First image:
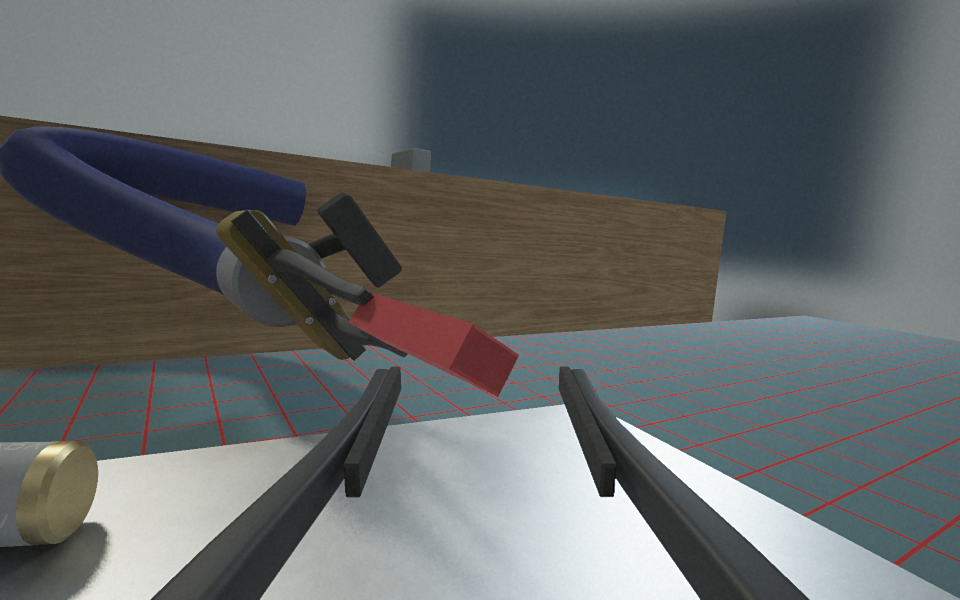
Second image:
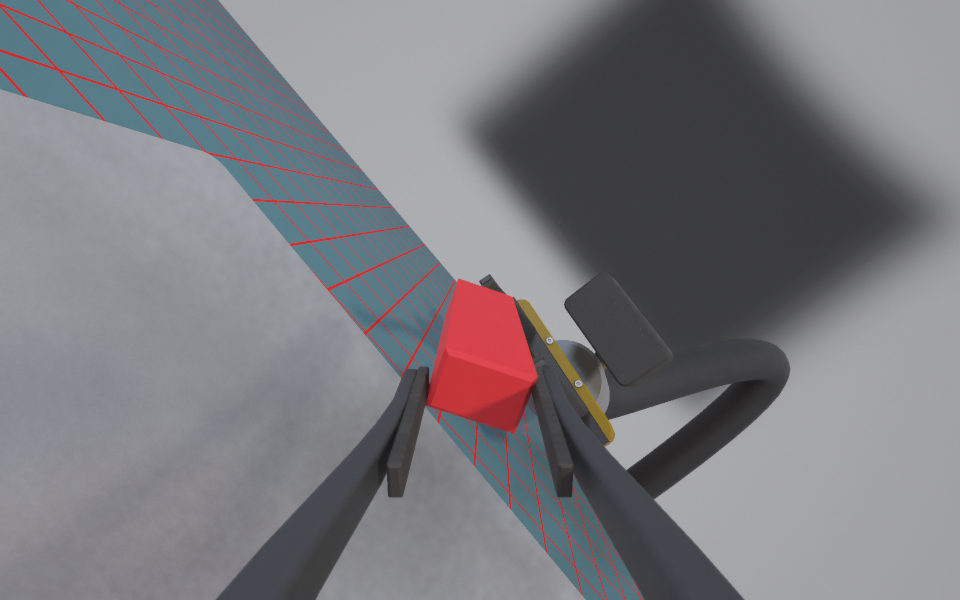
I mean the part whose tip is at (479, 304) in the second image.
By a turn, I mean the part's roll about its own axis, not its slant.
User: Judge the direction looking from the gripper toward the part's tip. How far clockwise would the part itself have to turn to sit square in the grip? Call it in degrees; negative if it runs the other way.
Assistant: -19
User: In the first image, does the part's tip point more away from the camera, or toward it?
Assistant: toward
